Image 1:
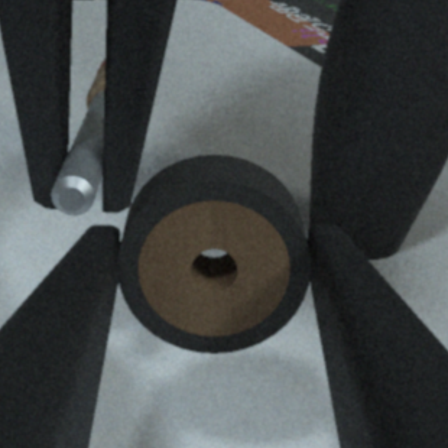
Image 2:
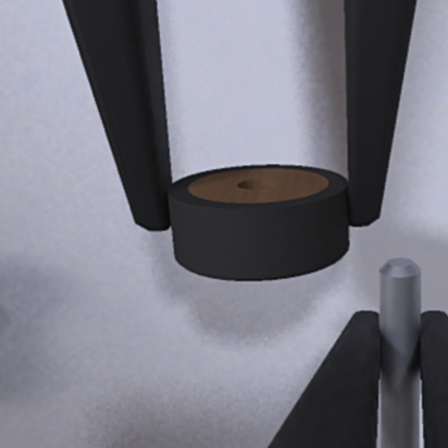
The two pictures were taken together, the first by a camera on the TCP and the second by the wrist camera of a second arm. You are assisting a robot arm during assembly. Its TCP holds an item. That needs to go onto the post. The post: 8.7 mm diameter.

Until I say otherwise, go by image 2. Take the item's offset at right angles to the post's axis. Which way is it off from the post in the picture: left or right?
Left

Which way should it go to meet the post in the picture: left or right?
Right

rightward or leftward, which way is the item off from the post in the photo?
leftward

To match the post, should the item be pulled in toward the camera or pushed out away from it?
Pulled in
